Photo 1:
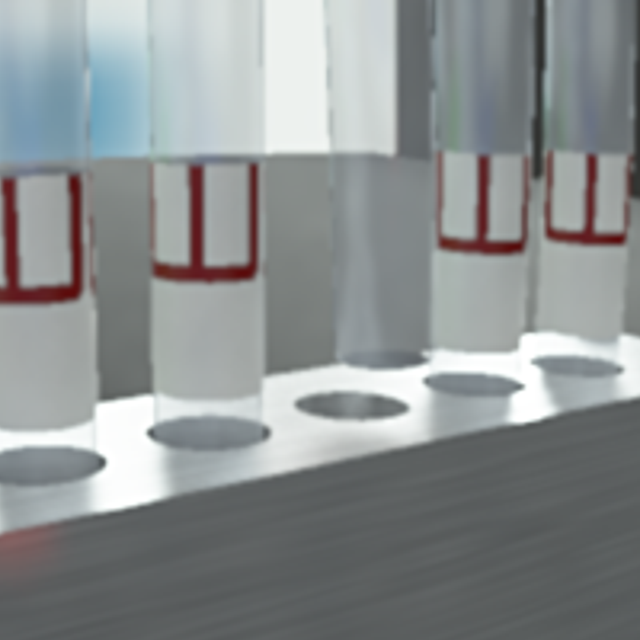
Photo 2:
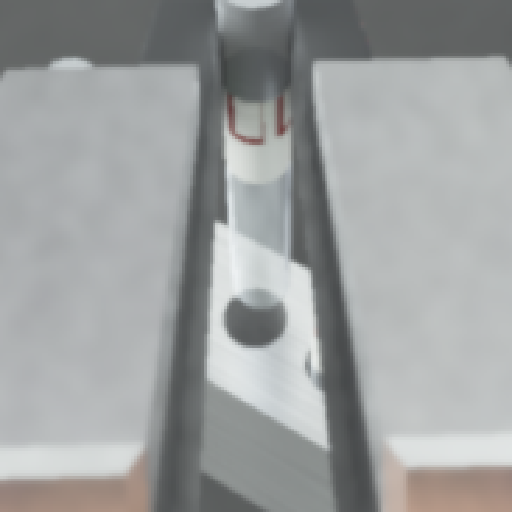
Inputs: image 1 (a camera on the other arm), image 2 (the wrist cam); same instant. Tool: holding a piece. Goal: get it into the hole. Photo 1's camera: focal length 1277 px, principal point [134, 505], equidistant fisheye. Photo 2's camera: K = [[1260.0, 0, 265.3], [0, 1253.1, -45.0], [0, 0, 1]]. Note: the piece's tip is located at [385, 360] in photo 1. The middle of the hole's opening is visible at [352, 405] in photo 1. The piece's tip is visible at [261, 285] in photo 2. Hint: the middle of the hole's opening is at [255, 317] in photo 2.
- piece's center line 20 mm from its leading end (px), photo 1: [382, 151]
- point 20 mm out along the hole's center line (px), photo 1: [357, 203]
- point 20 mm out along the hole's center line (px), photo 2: [251, 258]
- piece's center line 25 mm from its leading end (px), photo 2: [259, 210]
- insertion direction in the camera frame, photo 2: [0.03, 0.70, 0.71]
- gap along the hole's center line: 5.2 mm
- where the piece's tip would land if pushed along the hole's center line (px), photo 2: [262, 299]
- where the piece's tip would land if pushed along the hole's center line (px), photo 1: [383, 412]

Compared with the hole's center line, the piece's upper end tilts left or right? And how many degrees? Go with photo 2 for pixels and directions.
1° right

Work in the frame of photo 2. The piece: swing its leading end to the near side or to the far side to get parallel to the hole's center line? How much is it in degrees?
2° to the near side

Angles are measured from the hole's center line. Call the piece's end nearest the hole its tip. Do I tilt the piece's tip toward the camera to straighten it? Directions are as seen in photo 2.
Yes.

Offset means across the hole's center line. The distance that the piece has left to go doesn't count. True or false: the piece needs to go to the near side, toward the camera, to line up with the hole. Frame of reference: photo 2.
True

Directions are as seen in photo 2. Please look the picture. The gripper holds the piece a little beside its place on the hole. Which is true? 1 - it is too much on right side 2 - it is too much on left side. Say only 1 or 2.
1

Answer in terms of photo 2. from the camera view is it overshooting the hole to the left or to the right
to the right

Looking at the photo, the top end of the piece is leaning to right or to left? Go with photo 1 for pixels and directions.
left

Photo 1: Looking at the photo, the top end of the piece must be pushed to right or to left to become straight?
right
